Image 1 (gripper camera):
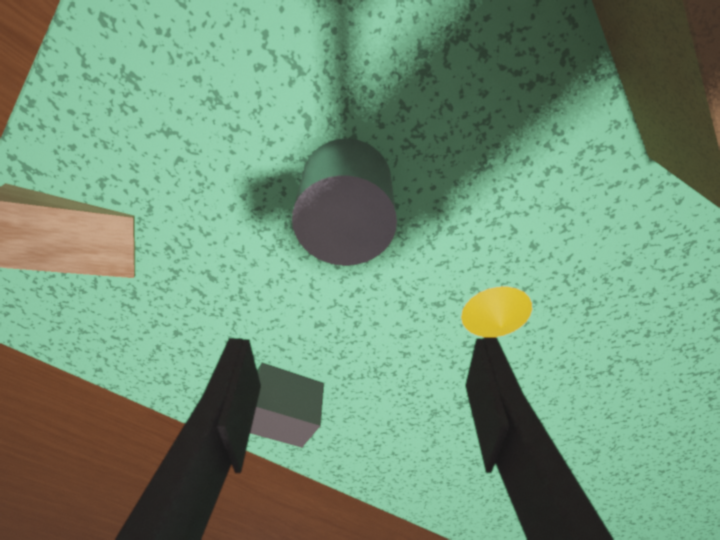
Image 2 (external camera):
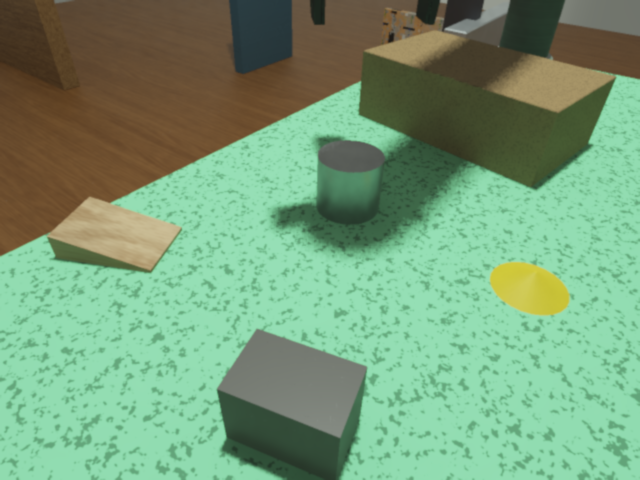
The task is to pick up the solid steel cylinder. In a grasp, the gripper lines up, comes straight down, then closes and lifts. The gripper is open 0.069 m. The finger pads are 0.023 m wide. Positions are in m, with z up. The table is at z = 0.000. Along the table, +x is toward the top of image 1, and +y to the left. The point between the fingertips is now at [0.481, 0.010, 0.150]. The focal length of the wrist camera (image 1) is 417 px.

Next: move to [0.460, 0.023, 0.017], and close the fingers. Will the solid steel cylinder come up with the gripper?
Yes.

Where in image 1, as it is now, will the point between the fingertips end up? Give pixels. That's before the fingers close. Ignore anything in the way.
[340, 212]

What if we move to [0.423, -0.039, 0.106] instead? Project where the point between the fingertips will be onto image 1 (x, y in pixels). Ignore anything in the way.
[462, 370]

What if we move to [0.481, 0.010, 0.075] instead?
[362, 236]
